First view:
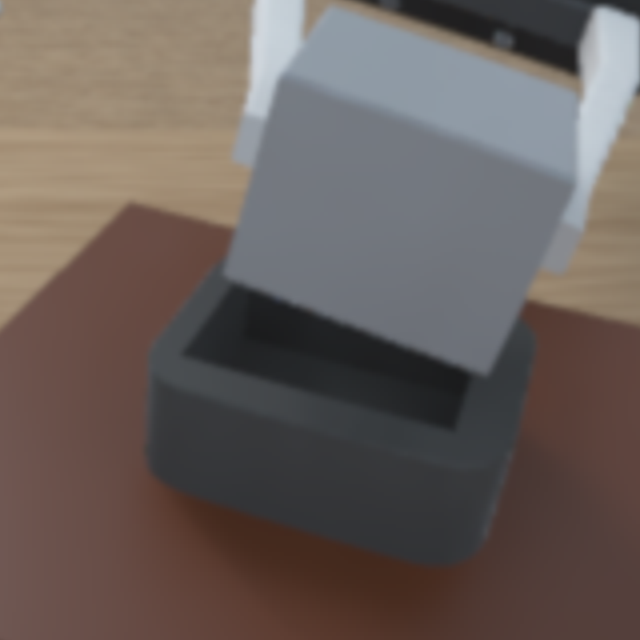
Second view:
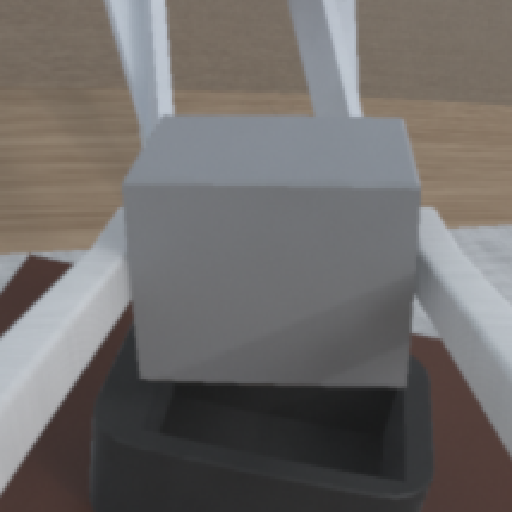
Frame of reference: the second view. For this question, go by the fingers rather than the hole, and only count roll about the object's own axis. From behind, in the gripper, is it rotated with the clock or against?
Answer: with
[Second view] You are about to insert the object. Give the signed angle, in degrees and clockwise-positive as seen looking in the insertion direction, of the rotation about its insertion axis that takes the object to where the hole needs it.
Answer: +3°
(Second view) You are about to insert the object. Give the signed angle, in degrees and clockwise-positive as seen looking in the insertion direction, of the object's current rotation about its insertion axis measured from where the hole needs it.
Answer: -3°
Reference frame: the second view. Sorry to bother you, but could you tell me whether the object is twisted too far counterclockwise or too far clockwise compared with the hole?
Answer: Counterclockwise
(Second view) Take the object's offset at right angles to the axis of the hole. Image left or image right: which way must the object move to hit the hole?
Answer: Image right
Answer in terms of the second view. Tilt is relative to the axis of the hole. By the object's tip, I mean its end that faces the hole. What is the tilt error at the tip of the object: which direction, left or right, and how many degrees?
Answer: Right, 10°
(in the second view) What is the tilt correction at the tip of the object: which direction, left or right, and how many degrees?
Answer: Left, 10°
